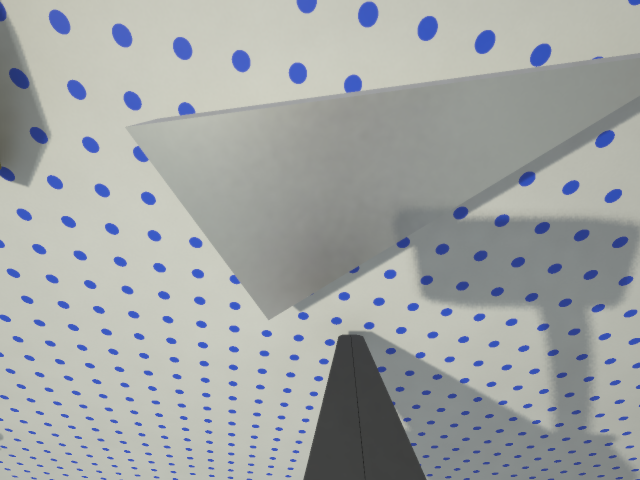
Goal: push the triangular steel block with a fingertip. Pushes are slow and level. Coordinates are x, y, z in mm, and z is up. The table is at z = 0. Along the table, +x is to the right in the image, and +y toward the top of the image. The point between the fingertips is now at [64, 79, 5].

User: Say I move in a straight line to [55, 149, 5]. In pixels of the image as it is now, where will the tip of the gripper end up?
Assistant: [331, 175]

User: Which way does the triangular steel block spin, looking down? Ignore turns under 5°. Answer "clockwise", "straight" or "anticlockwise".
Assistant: clockwise
